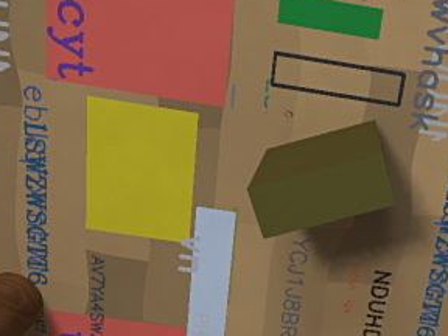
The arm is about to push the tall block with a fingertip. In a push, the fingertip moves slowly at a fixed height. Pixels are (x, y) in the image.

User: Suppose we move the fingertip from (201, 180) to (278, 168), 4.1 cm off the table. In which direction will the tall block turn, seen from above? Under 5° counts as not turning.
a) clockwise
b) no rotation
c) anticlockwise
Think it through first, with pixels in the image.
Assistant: In the image, it goes mostly right.
The center of mass is at (324, 173). Projected to the push's height, it's at (323, 180).
The push's line passes above the center of mass.
Pushing right, above the center of mass, turns it clockwise.
Answer: a
